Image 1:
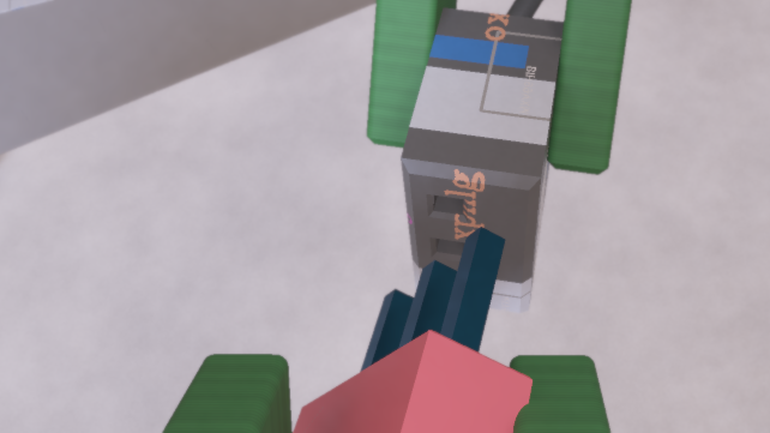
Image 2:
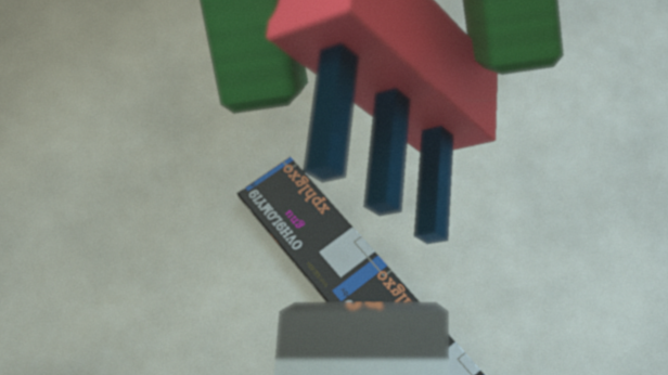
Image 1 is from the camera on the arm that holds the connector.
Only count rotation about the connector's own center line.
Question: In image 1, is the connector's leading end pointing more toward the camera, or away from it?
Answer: Away
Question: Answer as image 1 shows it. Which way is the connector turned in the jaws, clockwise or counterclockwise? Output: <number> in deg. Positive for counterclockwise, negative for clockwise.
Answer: -31
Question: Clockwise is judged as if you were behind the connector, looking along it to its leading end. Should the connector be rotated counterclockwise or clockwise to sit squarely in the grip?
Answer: Counterclockwise
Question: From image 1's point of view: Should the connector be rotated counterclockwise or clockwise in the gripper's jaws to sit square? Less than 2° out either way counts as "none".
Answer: Counterclockwise
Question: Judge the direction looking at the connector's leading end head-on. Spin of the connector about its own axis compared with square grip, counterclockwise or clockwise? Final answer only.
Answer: Counterclockwise
